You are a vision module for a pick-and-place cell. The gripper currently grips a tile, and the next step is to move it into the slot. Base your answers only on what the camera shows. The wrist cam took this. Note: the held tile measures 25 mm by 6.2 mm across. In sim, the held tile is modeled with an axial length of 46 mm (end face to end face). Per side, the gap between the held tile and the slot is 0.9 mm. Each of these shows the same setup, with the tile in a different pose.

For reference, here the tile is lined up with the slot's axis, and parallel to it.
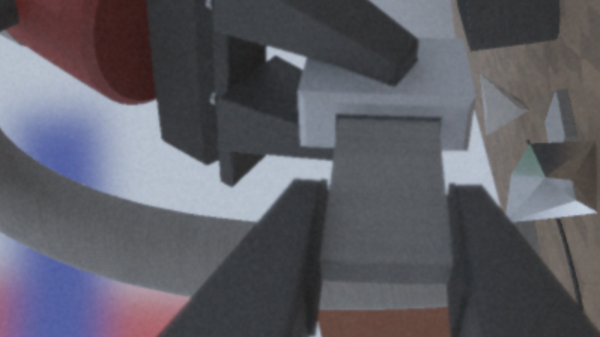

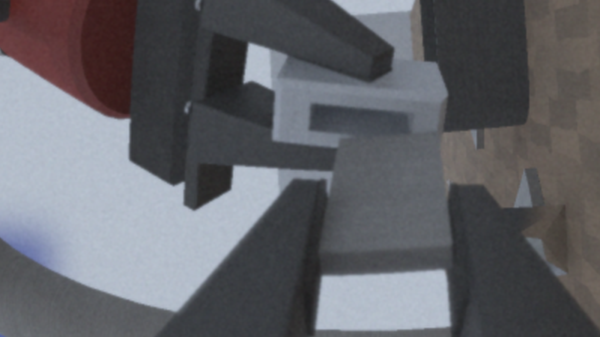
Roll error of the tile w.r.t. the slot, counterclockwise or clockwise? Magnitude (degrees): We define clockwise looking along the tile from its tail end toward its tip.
Counterclockwise, 11.6°

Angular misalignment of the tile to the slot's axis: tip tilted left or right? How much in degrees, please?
Right, 2.1°

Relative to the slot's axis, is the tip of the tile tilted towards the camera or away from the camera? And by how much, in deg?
Towards, 5.0°

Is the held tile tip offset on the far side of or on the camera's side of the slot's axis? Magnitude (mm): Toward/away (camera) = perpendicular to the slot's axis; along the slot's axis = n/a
Far side, 5.5 mm
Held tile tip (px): (389, 145)
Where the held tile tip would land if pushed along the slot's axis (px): (389, 141)

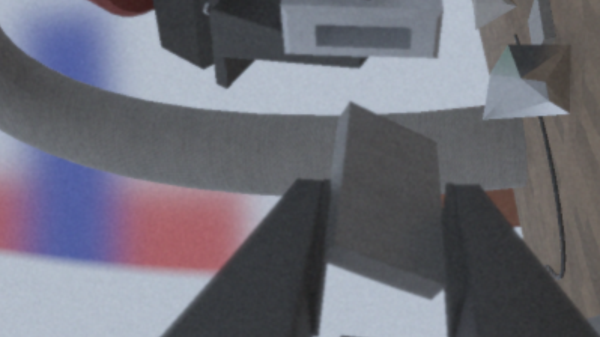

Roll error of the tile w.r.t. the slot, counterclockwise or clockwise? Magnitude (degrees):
Clockwise, 28.4°

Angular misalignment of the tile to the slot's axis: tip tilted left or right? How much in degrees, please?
Right, 0.2°

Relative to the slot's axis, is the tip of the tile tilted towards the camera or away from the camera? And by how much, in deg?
Away, 11.1°

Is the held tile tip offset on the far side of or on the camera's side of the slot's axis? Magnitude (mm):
Far side, 7.8 mm
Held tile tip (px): (387, 129)
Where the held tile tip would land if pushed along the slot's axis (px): (388, 59)

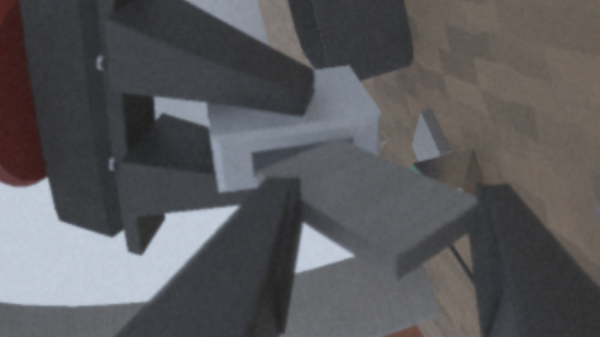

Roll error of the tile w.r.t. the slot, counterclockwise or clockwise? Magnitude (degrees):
0.0°

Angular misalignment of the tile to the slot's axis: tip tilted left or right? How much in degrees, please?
Left, 25.6°

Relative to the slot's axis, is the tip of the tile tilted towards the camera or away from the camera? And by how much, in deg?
Away, 0.9°

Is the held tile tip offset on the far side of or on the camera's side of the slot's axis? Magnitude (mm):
Camera's side, 2.4 mm
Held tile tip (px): (299, 164)
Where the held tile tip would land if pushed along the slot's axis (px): (295, 152)

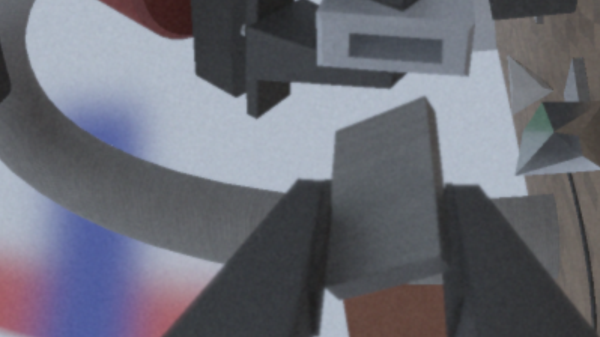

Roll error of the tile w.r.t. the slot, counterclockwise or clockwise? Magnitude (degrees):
Counterclockwise, 29.3°

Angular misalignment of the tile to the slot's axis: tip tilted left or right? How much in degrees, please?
Left, 6.9°

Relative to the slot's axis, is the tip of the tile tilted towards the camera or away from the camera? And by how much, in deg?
Towards, 5.5°

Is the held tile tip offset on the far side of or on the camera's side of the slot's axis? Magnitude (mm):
Far side, 6.7 mm
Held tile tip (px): (384, 121)
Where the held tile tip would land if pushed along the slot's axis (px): (393, 68)

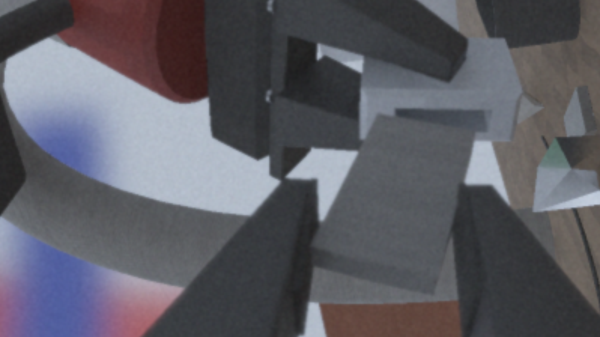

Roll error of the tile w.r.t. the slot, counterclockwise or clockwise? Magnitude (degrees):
0.0°

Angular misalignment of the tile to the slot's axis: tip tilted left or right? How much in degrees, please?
Right, 15.1°

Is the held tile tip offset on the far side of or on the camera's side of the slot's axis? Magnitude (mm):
Camera's side, 7.2 mm
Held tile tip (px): (425, 131)
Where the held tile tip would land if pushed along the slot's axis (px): (423, 101)

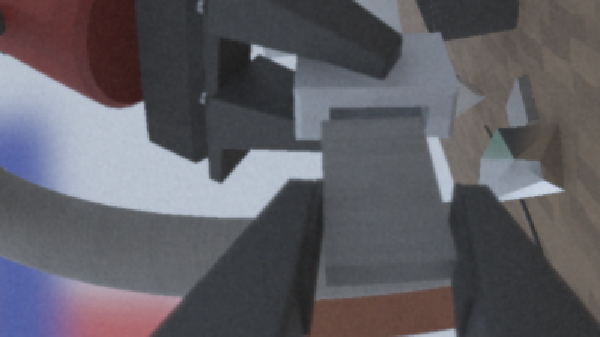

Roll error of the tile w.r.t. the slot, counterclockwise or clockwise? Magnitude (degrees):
Counterclockwise, 0.9°

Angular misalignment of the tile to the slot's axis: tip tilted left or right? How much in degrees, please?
Left, 0.9°

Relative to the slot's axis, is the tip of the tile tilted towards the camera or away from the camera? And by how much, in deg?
Towards, 0.1°

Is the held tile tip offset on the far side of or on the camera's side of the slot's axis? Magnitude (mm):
Camera's side, 5.4 mm
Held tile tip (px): (370, 128)
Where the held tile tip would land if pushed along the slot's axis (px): (368, 103)

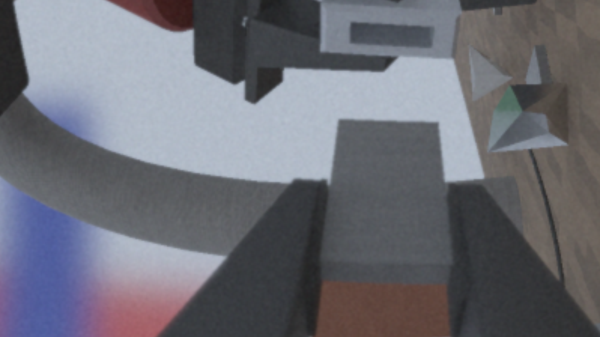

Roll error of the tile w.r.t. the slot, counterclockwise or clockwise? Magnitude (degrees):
Counterclockwise, 1.7°

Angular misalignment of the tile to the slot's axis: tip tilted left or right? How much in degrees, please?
0.0°

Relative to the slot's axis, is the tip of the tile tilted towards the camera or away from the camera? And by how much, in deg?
0.0°

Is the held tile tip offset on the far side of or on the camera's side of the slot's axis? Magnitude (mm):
Far side, 2.0 mm
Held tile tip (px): (388, 129)
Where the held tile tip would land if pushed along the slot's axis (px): (388, 40)
